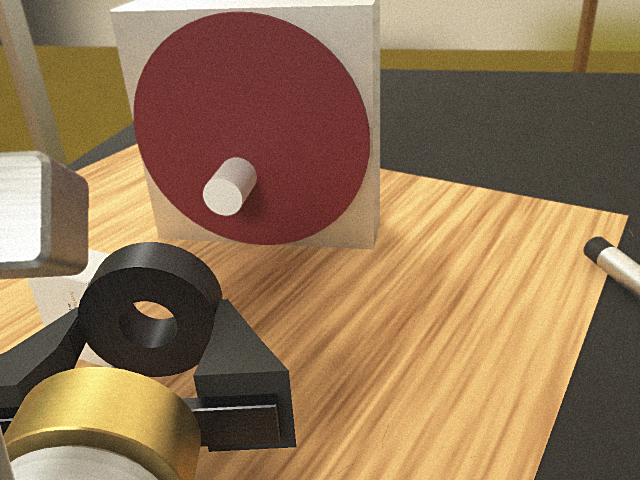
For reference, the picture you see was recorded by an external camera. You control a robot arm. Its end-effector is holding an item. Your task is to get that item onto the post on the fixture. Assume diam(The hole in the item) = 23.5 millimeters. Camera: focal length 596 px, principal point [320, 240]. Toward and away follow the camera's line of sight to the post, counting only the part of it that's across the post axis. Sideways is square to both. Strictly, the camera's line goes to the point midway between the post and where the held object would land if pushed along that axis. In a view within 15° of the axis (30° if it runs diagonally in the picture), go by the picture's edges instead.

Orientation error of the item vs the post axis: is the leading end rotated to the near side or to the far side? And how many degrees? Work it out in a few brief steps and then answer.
If it were straight, the item would be seen about 44° from end-on
It's seen about 37° from end-on
Its rear end leans 44 - 37 = 7° to the near side, so its leading end points to the far side
Final answer: Far side, 7 degrees
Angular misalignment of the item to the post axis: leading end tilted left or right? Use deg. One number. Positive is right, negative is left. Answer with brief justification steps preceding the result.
Leading end at [158, 297]
10 mm back along its center line: [153, 311]
If it were straight, that would be at [148, 311]
The difference has a component of 3.7 px right
At about 2.43 px/mm, that's 3.7 / 2.43 = 1.5 mm
Its rear end leans asin(1.5 / 10) = 9° that way, so its leading end points left
Final answer: -9
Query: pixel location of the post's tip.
[222, 197]
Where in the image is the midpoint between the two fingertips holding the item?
[155, 314]
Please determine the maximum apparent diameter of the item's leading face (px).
131 px
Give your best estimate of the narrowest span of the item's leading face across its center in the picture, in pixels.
103 px
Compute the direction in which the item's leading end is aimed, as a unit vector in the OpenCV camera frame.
[-0.02, -0.49, 0.87]
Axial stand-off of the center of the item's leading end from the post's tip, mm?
94.4 mm
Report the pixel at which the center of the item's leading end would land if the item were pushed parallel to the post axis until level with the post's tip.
[226, 199]
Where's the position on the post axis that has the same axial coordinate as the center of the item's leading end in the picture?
[152, 294]
